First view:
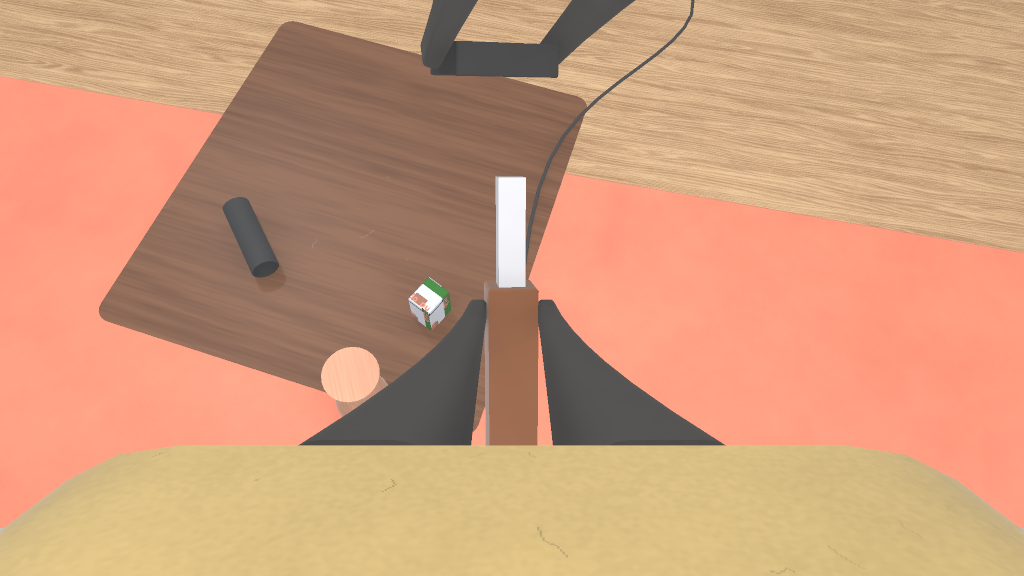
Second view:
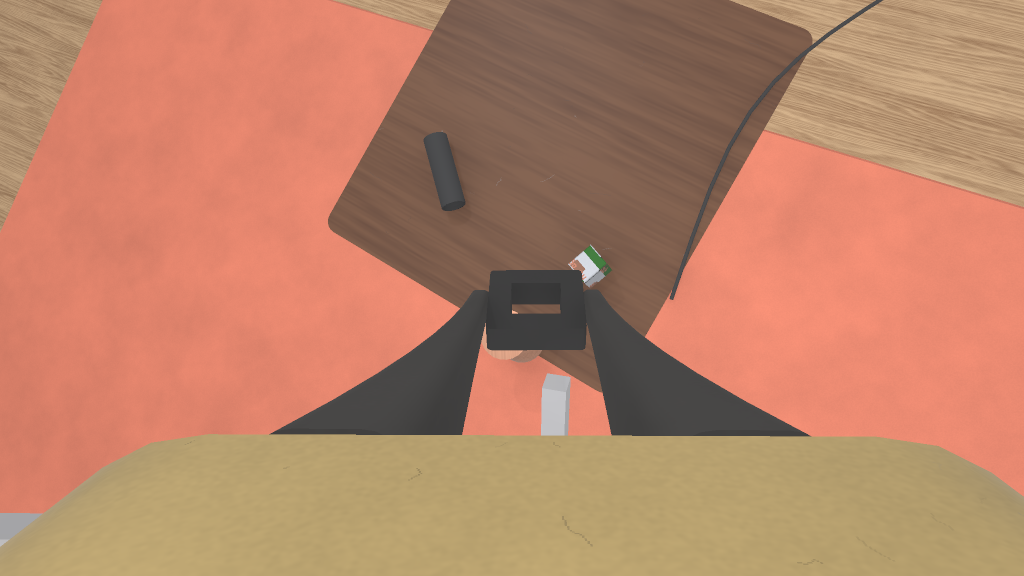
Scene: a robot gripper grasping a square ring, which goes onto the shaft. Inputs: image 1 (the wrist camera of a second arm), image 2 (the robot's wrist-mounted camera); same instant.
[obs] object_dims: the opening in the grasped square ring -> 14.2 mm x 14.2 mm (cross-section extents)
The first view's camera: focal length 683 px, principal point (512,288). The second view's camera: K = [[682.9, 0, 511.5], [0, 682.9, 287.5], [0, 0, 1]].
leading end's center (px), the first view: (492,76)
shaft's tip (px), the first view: (510,177)
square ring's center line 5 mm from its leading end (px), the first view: (492,56)
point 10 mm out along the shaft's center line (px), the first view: (510,140)
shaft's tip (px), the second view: (556,382)
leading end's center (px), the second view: (536,319)
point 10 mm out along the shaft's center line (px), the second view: (557,356)
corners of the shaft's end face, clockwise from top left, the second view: (547,373), (570,377), (566,392), (541,388)
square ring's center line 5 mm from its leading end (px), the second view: (536,305)
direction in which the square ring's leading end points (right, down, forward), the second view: [0.02, 0.80, 0.60]
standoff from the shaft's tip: 26 mm
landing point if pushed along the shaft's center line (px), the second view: (535,390)
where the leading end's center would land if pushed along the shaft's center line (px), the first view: (492,178)
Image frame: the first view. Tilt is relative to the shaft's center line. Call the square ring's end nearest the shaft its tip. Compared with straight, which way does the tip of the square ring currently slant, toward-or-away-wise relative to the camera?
Away from the camera
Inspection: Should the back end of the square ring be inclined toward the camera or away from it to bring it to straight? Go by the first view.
The back end should be inclined 5° away from the camera.
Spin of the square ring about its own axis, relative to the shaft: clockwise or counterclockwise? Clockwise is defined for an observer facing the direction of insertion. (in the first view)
counterclockwise
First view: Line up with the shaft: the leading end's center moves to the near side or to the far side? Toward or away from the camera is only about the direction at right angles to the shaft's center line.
far side
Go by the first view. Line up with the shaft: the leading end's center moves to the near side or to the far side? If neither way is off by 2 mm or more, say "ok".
far side
